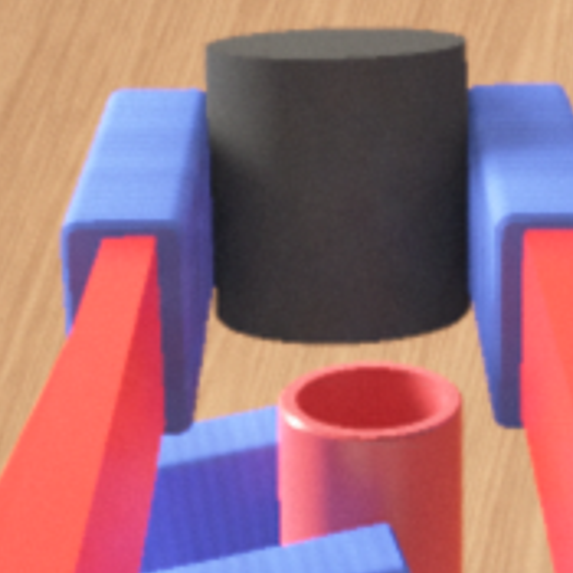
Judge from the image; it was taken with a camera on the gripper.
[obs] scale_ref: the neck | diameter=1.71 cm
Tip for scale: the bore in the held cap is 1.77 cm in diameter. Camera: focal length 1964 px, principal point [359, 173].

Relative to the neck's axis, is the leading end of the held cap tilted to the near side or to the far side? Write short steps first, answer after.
If it were straight, the held cap would be seen about 68° from end-on
It's seen about 75° from end-on
Its back end leans 75 - 68 = 7° to the far side, so its leading end points to the near side
So: near side

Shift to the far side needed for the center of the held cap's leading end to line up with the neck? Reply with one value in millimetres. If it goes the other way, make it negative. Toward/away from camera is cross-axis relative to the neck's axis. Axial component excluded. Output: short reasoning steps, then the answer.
Leading end at [343, 312], neck at [370, 397]
Gap along the axis ≈ 11.7 mm
Pushed straight on, it lands at [345, 434]
Its miss has a component of 36.8 px to the near side
Scale that way ≈ 4.75 px/mm
Offset = 36.8 / 4.75 = 7.7 mm
So: +7.7

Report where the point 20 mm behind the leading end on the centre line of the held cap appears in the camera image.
[336, 83]

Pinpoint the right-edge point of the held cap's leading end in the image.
[470, 308]

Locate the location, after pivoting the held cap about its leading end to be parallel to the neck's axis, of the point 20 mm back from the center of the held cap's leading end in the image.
[339, 89]
